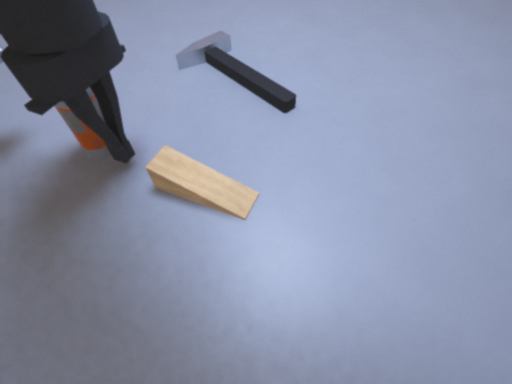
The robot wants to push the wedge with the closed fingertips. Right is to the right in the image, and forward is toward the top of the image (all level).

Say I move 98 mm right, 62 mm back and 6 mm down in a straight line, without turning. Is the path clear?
No
